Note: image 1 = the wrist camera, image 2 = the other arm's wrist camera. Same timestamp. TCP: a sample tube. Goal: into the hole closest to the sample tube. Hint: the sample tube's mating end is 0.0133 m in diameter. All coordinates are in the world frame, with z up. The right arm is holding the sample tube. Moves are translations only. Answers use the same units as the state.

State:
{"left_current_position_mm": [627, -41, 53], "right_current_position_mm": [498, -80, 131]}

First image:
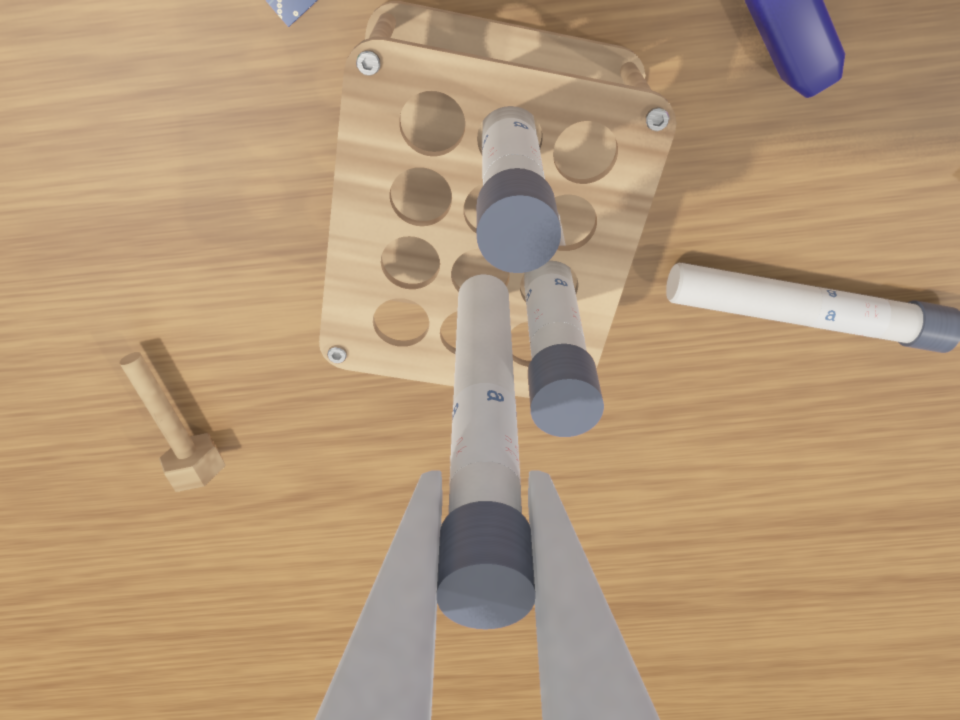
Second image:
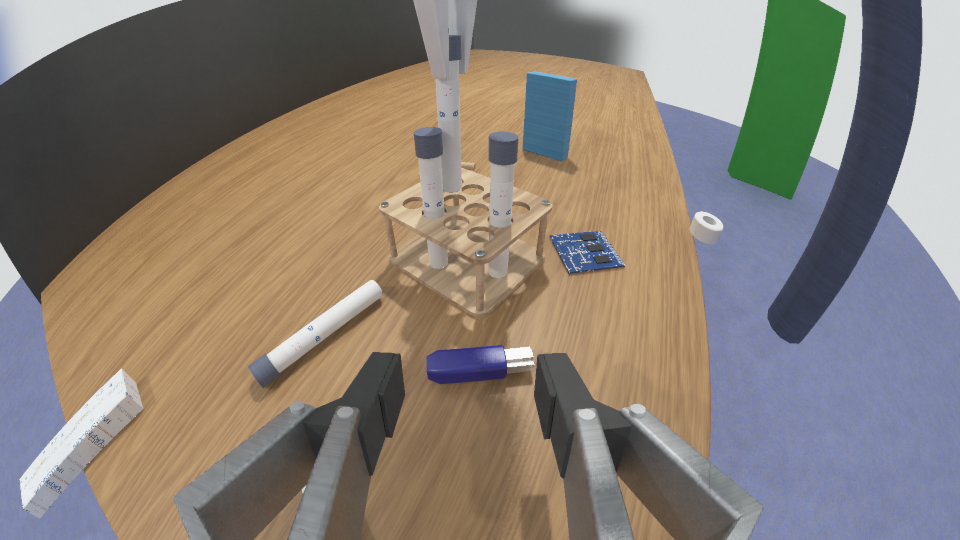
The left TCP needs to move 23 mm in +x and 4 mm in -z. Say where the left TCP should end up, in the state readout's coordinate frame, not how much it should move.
[650, -41, 49]

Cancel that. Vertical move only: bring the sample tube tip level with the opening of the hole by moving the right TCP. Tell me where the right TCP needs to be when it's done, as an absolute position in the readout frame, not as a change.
[498, -80, 122]
